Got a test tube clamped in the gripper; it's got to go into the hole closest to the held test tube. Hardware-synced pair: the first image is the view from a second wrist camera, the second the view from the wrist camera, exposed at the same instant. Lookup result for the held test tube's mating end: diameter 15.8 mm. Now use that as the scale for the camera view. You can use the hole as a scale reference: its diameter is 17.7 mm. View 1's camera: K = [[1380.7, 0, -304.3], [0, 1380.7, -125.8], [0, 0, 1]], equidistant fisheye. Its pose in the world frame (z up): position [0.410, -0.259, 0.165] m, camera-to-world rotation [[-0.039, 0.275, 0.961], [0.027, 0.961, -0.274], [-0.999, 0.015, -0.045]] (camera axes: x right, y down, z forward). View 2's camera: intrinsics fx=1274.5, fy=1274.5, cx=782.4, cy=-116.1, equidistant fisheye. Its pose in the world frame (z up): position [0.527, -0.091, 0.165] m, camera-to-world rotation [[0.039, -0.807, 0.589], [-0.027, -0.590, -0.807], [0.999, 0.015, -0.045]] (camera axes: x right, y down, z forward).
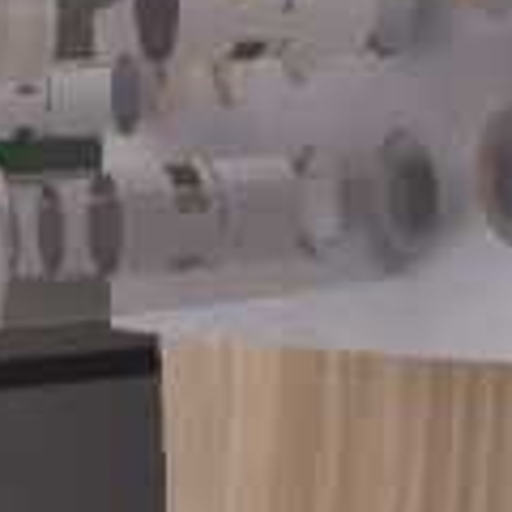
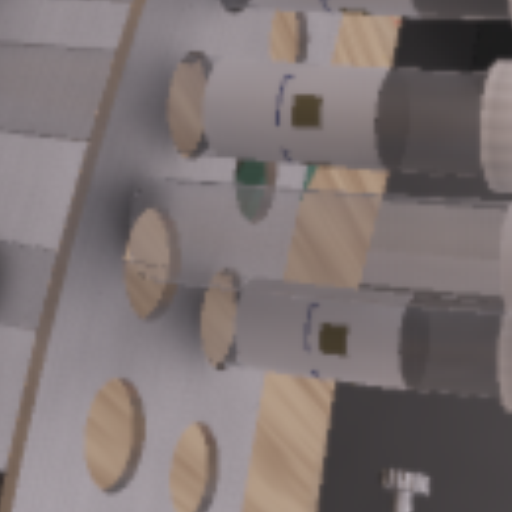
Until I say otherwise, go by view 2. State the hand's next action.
Shift the test tube 5 mm down in the image and 2 mm away from the camera. Then guide it straight in.

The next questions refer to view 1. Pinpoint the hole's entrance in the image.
(403, 191)

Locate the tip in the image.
(387, 222)

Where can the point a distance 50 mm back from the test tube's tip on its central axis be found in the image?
(50, 261)

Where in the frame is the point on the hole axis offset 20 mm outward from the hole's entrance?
(276, 206)

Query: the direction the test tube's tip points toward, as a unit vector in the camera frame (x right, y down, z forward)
[1.00, -0.03, 0.04]

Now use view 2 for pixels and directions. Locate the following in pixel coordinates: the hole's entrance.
(153, 264)

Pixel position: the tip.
(150, 227)

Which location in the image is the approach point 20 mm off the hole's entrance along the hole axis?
(268, 279)

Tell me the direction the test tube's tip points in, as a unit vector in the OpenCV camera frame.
[-1.00, 0.00, 0.05]

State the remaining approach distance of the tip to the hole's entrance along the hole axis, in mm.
0 mm

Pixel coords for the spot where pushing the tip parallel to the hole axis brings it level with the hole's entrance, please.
(149, 227)

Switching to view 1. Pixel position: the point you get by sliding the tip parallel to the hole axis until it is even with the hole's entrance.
(389, 222)

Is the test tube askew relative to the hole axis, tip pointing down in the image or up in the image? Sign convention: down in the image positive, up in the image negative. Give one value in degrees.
-1
